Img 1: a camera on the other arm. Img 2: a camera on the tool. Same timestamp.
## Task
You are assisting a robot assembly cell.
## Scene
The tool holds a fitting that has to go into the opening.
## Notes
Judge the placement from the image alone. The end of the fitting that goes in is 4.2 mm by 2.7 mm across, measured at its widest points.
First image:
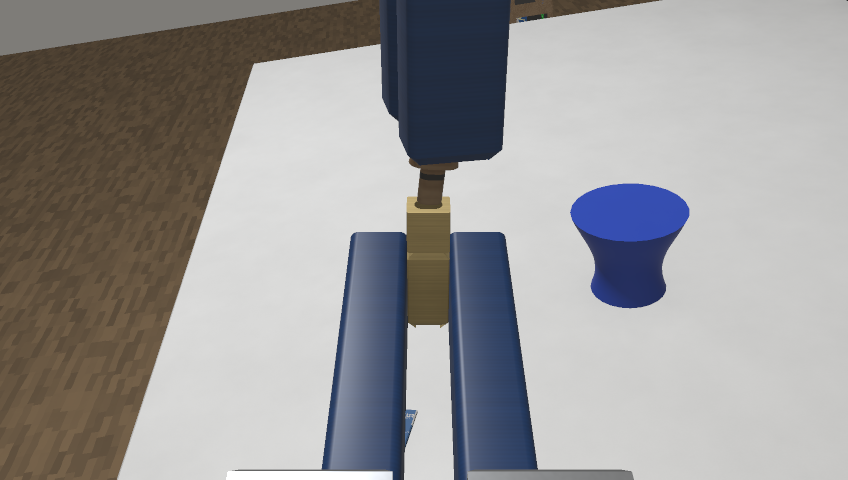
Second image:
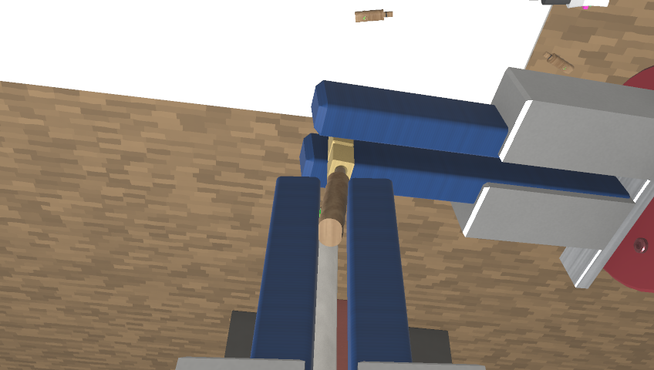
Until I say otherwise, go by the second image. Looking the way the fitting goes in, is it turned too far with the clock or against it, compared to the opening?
Against it
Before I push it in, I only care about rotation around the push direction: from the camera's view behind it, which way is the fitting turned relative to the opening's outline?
Counterclockwise
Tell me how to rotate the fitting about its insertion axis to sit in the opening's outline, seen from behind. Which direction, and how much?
Clockwise, 11 degrees
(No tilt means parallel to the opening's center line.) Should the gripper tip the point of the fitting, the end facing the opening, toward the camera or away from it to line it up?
Toward the camera
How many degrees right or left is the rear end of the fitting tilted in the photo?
5° left.
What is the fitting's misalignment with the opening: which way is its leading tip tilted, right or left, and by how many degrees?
Right, 5 degrees
